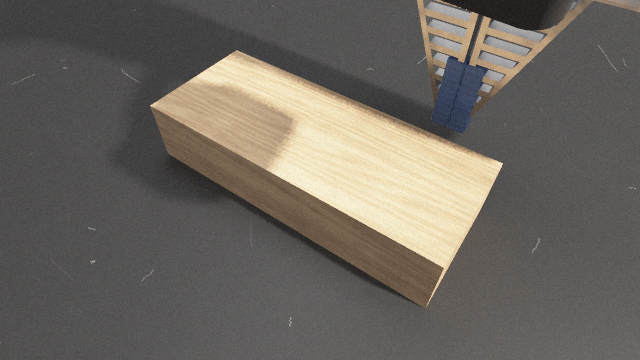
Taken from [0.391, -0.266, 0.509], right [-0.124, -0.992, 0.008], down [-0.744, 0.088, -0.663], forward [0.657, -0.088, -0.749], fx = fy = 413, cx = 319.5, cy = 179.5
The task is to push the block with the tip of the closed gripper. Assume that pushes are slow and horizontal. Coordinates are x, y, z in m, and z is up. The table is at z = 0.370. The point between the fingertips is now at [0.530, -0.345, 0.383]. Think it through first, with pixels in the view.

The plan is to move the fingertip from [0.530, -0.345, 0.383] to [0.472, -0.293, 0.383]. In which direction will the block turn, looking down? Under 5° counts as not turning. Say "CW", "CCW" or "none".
Center of mass: [315, 158]
Path: [449, 123] to [362, 238]
Looking along the push, its line passes 0.037 m left of the center of mass.
Pushing on the left turns it clockwise.
Answer: CW
